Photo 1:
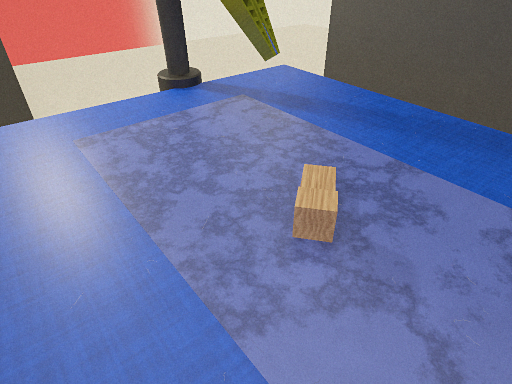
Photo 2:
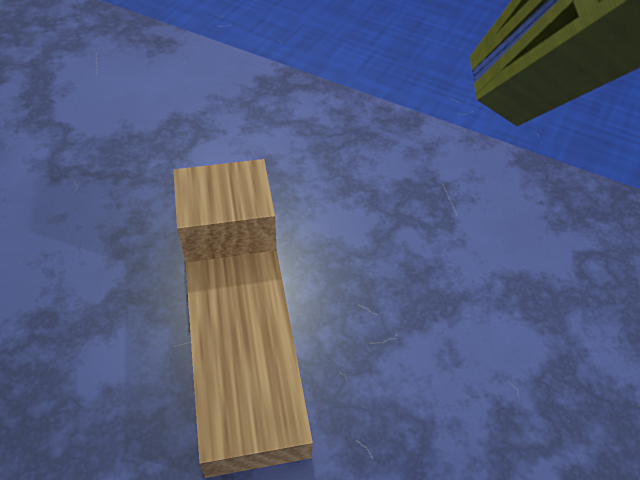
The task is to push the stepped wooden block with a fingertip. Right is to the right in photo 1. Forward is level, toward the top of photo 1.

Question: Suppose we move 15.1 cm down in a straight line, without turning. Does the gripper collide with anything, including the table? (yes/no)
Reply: yes
